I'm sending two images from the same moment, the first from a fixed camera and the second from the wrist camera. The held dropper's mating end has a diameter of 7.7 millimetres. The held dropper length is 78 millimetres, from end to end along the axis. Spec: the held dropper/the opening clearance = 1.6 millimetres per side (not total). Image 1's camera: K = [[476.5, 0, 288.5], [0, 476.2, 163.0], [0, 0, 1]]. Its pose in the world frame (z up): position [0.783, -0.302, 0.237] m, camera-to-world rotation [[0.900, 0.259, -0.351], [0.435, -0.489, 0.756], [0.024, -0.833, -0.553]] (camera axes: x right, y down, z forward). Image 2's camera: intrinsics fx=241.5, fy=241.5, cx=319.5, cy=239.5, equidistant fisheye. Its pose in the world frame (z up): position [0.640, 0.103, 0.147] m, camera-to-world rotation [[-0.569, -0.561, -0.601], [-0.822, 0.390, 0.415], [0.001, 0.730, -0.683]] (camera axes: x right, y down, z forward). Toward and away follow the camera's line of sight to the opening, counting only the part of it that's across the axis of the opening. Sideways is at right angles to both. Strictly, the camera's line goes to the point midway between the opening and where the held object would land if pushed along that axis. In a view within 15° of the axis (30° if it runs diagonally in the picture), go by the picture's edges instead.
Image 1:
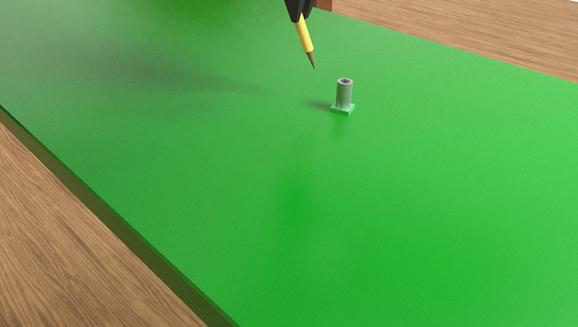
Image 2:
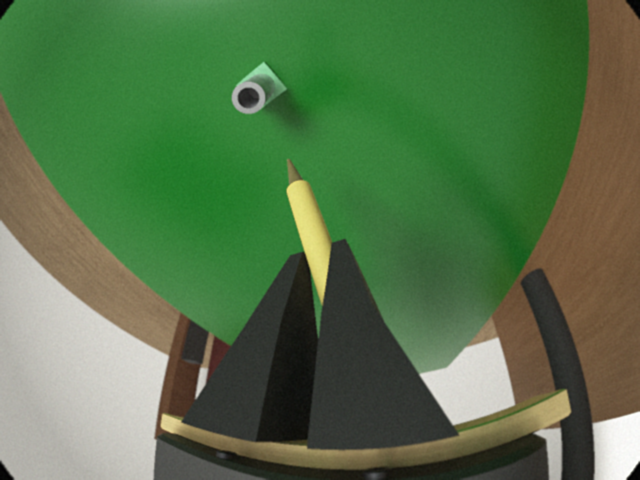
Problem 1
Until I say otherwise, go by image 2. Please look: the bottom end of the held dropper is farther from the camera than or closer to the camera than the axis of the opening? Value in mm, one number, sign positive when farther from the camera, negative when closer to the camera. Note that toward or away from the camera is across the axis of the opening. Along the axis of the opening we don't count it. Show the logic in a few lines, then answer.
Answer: Image 2: tip at (288, 159), opening at (248, 98)
Image 1: tip at (314, 68), opening at (345, 81)
Let g be the gap along the axis, d the offset away from image 2's camera, and s the offset to the right in image 2
s ≈ 31.7 mm
In image 2 it looks 6.6 mm out along the axis: 0.34 g + 0.87 d - 0.36 s = 6.6
In image 1 it looks 10.8 mm out along the axis: 0.92 g + 0.4 d - 0.05 s = 10.8
Solving: g = 5.4 mm, d = 18.6 mm
Answer: 18.6
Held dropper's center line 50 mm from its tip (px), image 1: (300, 24)
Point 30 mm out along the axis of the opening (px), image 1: (347, 53)
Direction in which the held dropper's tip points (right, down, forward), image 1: [0.33, 0.80, 0.50]
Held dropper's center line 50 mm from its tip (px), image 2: (317, 242)
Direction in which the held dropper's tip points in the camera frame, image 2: [-0.29, -0.82, 0.50]
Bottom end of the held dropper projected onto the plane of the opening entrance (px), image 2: (289, 155)
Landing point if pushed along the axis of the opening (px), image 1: (314, 73)

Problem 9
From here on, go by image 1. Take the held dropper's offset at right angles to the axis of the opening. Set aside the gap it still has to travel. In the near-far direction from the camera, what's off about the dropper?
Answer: It's too far from the camera.
